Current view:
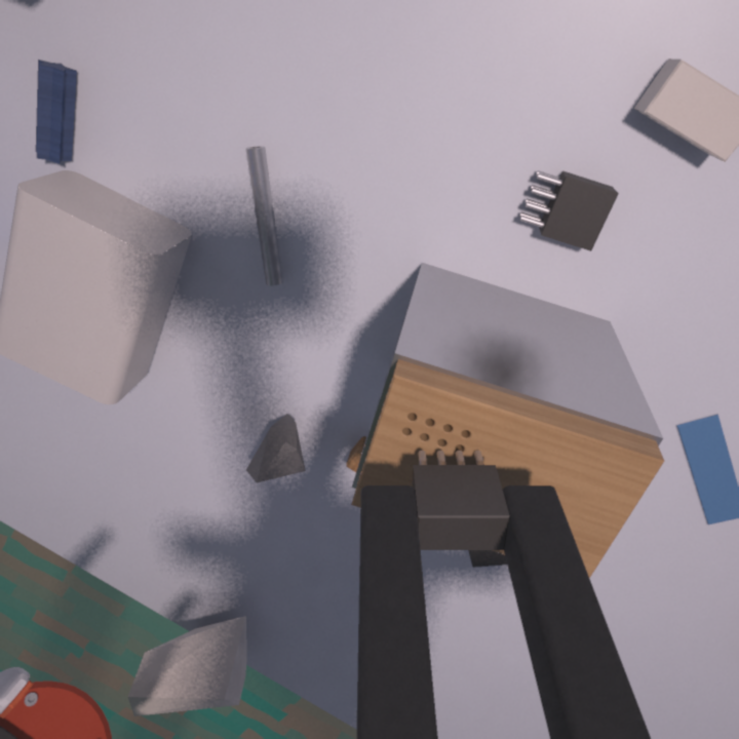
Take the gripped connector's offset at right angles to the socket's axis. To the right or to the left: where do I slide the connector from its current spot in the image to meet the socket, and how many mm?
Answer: To the left, 4 mm
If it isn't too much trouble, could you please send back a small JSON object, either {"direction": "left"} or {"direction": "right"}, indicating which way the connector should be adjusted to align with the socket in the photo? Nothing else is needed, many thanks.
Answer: {"direction": "left"}
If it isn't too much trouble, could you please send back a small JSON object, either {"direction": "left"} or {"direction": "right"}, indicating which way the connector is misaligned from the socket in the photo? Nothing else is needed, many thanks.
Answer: {"direction": "right"}
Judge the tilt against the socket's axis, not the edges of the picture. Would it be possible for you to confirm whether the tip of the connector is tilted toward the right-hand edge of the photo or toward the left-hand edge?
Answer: It is tilted toward the left-hand edge.
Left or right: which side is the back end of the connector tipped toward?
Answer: Right
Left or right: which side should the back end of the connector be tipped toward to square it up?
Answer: Left
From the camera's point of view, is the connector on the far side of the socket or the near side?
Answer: The far side
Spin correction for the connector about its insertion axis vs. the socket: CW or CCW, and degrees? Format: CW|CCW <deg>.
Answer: CW 15
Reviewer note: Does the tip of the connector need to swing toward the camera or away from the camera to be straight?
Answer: The tip needs to swing 3° away from the camera.
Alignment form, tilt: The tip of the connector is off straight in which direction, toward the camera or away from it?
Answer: The tip is off straight by 3° toward the camera.
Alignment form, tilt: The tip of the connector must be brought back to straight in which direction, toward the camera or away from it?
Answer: The tip must be brought back 3° away from the camera.
